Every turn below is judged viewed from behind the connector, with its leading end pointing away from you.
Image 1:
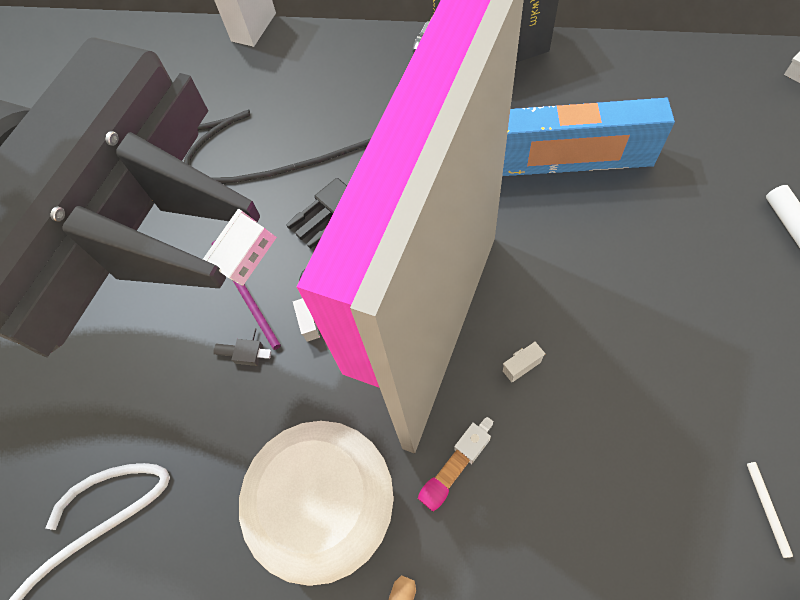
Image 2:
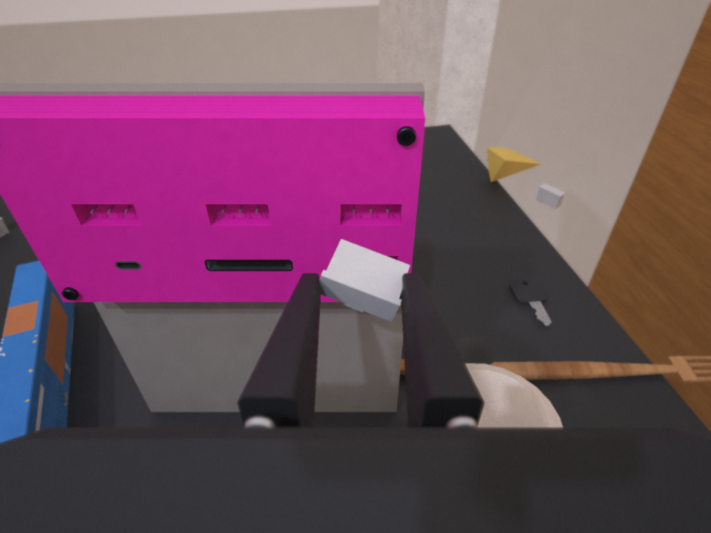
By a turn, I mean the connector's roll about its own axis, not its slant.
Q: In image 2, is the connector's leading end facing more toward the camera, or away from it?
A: away
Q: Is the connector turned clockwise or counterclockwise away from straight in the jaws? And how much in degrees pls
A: clockwise, 12 degrees
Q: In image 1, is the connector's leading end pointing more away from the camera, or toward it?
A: toward
